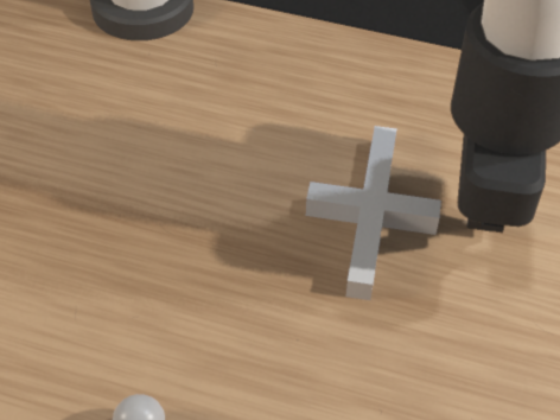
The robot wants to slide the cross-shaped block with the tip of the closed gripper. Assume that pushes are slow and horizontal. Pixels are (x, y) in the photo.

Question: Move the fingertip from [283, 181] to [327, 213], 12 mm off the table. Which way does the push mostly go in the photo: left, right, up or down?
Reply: right

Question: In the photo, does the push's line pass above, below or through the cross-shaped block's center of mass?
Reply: Below it

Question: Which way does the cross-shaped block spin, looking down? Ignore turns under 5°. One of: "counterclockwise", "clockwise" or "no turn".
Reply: counterclockwise
